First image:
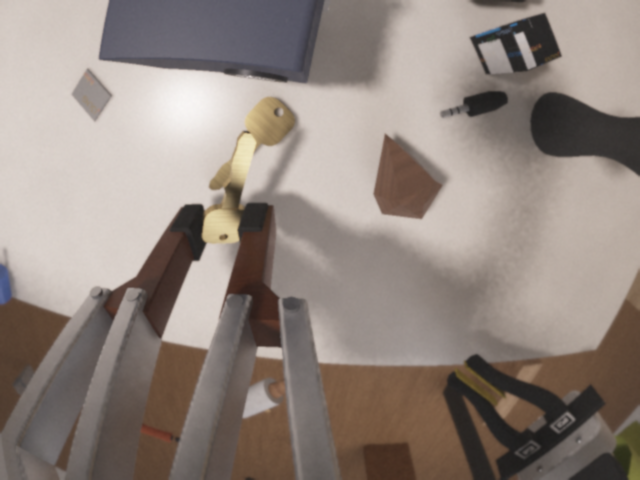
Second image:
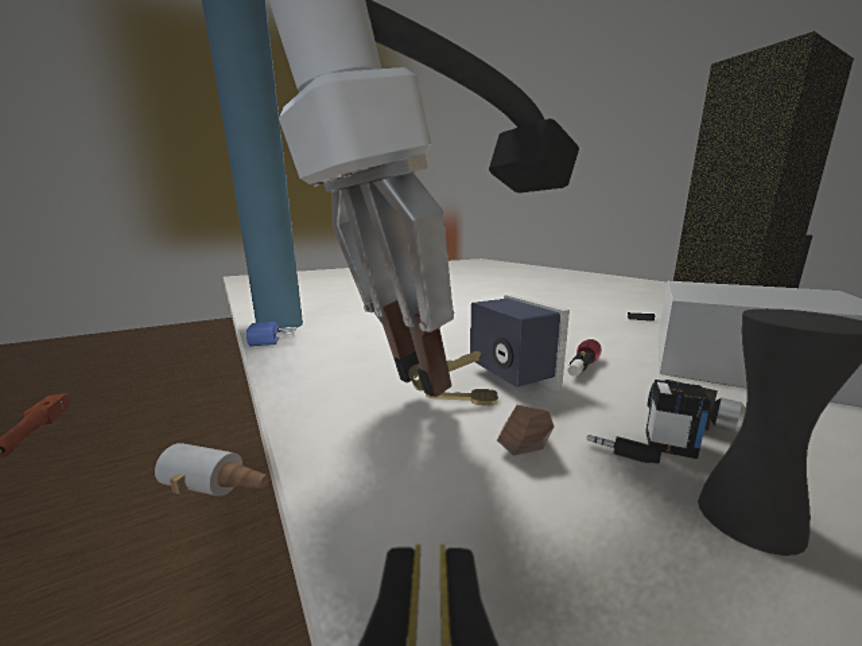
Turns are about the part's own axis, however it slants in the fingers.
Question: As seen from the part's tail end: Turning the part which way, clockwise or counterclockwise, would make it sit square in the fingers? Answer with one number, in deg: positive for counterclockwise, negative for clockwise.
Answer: +27
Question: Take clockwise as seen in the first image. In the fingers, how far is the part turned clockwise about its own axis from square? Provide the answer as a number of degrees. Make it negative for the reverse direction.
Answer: -27
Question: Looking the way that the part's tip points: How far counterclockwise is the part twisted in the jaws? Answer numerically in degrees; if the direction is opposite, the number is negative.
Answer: -27
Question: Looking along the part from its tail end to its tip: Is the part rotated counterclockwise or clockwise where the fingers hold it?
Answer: Clockwise
